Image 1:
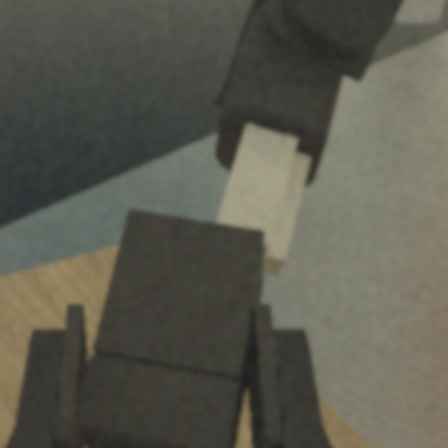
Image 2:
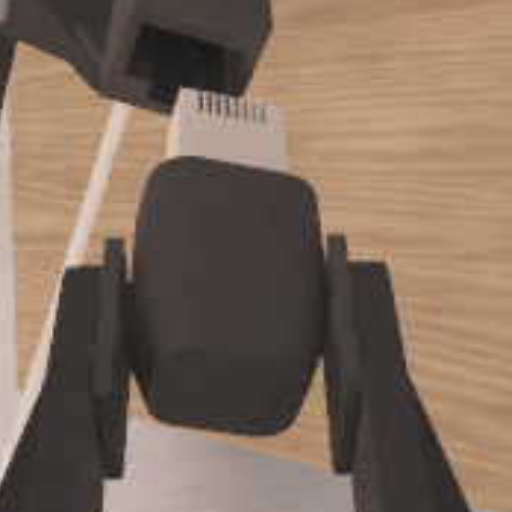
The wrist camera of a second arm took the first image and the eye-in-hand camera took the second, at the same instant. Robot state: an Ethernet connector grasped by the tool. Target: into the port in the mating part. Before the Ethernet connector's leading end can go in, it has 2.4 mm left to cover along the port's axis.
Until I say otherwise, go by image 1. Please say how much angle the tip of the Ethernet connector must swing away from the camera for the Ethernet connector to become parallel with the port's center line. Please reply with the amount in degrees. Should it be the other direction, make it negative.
0.5

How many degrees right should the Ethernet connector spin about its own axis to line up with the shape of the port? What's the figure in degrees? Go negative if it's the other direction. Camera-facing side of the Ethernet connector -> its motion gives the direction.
-5.8

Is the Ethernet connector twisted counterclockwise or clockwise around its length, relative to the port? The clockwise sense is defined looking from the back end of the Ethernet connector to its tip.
Counterclockwise

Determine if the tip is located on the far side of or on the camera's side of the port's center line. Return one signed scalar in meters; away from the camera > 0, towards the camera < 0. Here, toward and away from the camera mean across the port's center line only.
0.0057

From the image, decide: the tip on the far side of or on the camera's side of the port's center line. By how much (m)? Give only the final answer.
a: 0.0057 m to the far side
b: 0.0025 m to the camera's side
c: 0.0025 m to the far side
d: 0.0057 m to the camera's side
a
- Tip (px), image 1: [237, 256]
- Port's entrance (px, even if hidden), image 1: [199, 248]
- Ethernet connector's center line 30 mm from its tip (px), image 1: [293, 62]
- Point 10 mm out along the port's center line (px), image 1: [215, 172]
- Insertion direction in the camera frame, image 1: [-0.21, 0.83, -0.52]
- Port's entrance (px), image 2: [184, 64]
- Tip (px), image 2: [224, 118]
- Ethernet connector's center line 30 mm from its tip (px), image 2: [226, 327]
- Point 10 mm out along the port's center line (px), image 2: [183, 113]
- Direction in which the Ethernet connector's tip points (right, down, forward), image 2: [-0.03, -0.56, 0.83]
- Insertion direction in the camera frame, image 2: [-0.04, -0.49, 0.87]
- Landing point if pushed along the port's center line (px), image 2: [224, 106]
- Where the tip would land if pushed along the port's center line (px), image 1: [234, 275]

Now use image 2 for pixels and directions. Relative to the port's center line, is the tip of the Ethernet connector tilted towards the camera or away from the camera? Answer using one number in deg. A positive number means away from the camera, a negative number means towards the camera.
-5.0

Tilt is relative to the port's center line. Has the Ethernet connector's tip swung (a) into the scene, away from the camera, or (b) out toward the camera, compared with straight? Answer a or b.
b
